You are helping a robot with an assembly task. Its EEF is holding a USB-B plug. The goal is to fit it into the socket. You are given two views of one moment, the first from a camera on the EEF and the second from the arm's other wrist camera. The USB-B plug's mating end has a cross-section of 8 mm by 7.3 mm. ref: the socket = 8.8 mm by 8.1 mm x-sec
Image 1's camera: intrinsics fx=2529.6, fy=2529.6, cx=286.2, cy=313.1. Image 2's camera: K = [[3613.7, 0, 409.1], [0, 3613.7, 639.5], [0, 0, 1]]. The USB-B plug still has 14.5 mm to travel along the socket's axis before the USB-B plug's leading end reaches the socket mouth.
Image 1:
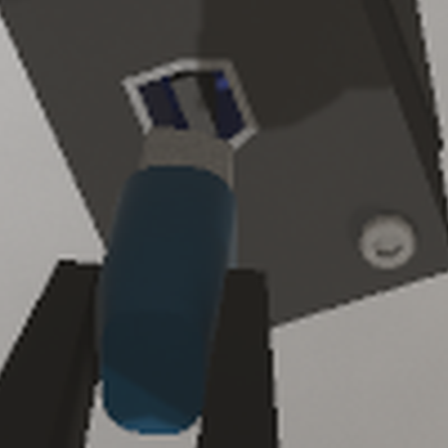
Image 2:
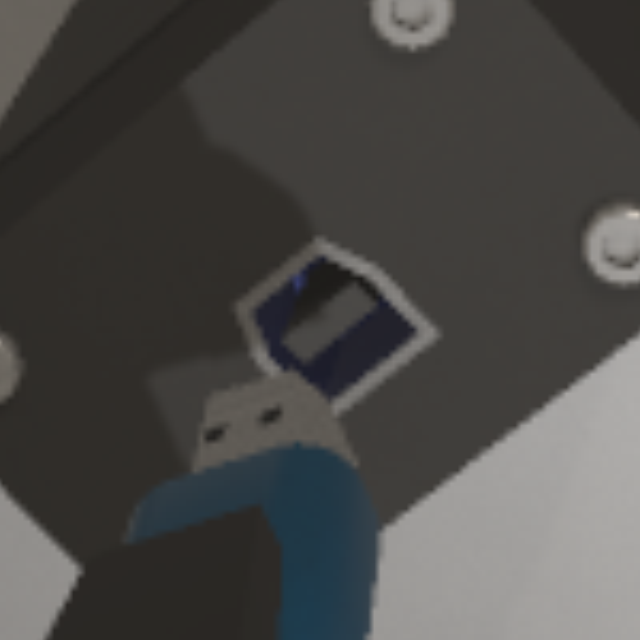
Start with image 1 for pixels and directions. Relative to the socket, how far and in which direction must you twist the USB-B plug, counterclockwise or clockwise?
Twist it 21° counterclockwise.

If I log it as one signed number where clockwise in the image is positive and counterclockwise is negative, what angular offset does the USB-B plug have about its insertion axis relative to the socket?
21°
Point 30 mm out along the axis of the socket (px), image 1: [192, 270]
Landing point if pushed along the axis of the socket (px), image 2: [307, 337]
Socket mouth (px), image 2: [327, 327]
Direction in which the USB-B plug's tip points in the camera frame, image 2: [0.06, -0.53, 0.85]

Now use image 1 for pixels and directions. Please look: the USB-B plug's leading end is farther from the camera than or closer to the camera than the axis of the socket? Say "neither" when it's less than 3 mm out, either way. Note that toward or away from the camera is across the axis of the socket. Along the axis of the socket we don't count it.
neither

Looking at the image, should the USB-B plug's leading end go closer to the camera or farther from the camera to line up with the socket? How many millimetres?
1.5 mm farther
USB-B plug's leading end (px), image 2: [274, 430]

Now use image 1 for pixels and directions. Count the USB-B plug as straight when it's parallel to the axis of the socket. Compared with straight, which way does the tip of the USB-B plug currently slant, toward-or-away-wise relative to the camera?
Toward the camera

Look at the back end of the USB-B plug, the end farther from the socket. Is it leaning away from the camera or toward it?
Away
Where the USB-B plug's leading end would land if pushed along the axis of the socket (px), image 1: [191, 97]
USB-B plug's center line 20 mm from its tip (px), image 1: [168, 287]
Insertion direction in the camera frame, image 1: [-0.03, -0.50, 0.87]
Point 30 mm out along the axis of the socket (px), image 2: [256, 533]
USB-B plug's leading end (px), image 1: [190, 169]
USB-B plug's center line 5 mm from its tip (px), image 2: [267, 470]
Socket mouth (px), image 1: [194, 112]
